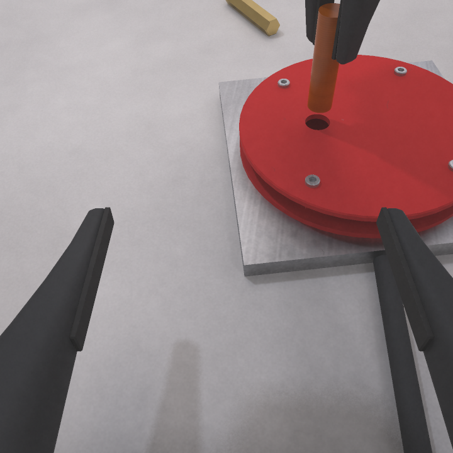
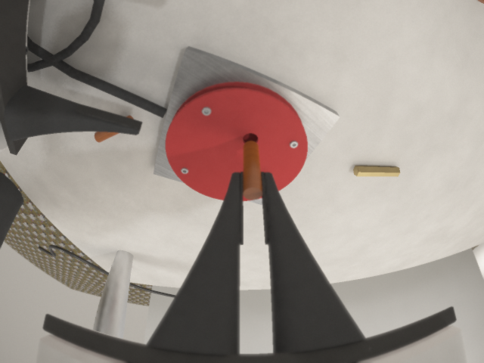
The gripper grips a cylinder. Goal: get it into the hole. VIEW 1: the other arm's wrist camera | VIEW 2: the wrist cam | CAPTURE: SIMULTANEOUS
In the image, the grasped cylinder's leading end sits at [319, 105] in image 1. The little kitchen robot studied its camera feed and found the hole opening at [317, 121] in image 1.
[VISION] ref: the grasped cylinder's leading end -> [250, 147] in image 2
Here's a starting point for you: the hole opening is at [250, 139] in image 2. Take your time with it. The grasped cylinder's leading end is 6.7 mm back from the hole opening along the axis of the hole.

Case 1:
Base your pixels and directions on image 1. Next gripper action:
It's lined up and straight, so guide it straight in.
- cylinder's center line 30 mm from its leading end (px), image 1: [333, 10]
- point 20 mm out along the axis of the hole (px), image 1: [325, 67]
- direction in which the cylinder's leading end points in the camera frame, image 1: [0.05, 0.60, 0.80]
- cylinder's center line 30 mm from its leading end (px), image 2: [252, 193]
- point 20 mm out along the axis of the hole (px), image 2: [251, 165]
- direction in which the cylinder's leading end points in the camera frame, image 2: [0.00, -0.73, 0.69]
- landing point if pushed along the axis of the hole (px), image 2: [250, 139]
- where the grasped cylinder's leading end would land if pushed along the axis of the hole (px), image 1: [317, 122]
